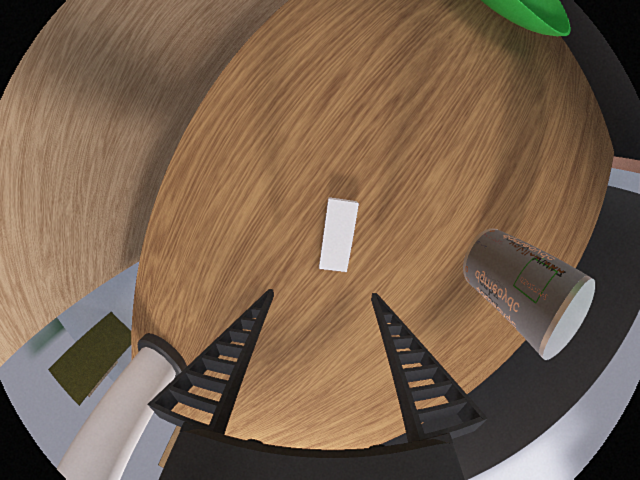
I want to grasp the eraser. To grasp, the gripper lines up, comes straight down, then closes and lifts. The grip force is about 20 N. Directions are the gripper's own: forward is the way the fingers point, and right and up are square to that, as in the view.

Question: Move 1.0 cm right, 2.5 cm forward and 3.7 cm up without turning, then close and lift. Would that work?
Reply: Yes.

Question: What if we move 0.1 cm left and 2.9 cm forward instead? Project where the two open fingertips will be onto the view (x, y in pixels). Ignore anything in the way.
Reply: [280, 275] and [364, 279]

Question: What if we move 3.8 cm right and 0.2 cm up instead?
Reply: [323, 293] and [416, 293]

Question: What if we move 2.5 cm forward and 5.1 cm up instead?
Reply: [277, 220] and [372, 223]

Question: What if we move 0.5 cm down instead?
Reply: [274, 298] and [370, 302]

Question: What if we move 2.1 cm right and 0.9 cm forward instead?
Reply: [301, 288] and [393, 290]
